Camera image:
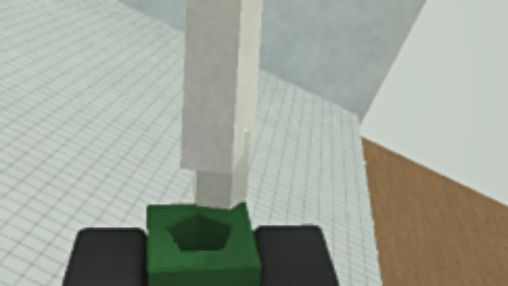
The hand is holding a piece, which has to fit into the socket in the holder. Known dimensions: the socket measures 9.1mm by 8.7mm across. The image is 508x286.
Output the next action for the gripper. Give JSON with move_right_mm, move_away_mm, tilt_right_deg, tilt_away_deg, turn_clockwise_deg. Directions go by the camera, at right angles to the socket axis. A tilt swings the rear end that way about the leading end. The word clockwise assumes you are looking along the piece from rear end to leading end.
{"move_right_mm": -2.4, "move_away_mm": -1.8, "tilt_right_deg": -2, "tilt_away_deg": -13, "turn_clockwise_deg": -17}
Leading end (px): [217, 199]
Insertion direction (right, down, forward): [0.00, 0.90, 0.44]
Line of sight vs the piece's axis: 69°
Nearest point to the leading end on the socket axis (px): [200, 206]
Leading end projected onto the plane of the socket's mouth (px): [217, 224]
